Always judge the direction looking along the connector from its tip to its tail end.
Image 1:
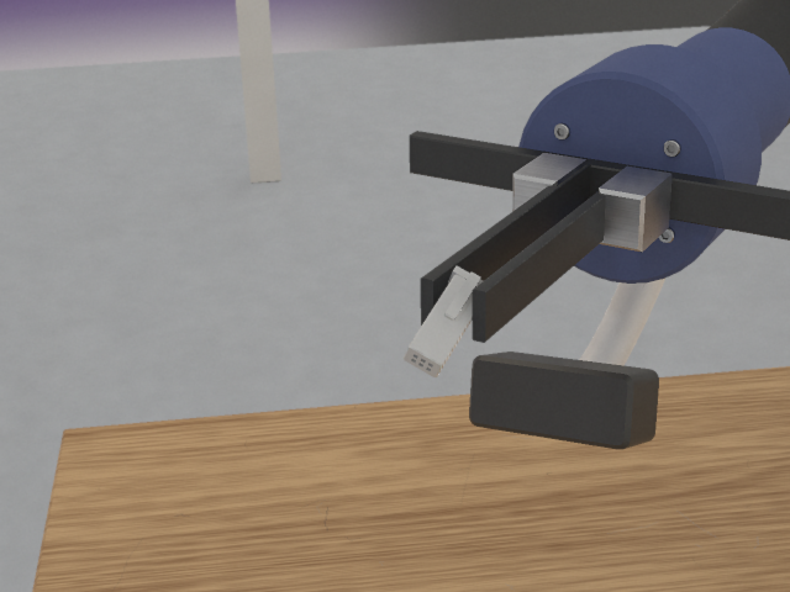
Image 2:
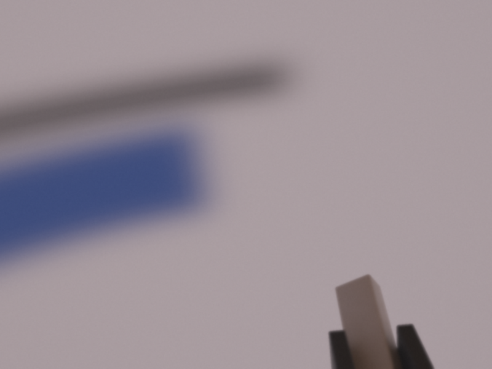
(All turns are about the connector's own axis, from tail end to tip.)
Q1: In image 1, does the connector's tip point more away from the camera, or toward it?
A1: toward

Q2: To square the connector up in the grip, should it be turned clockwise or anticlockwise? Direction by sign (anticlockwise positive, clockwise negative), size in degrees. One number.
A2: +28

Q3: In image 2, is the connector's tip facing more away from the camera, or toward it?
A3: away
